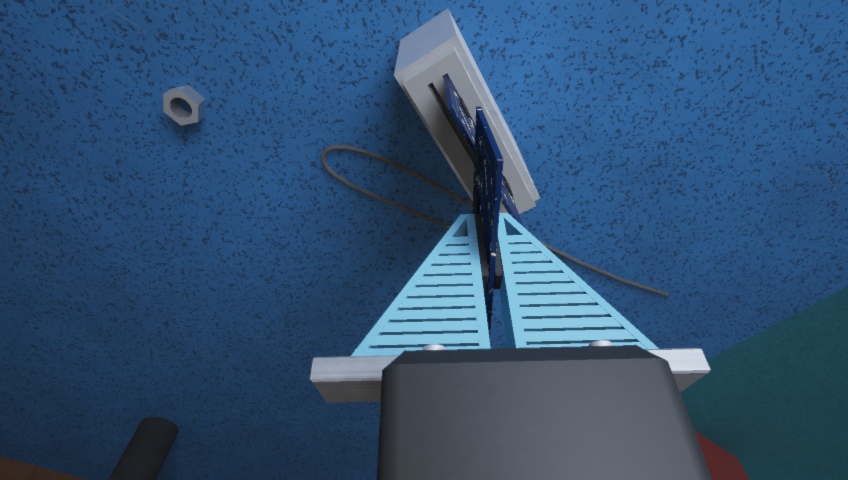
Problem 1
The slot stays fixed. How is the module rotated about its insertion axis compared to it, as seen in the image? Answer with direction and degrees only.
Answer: clockwise 29.2 degrees
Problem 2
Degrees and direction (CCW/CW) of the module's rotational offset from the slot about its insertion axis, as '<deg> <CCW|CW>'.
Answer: 29.2 CW
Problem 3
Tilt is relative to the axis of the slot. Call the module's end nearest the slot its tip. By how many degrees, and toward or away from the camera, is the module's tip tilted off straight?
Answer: 3.0 degrees, away from the camera.
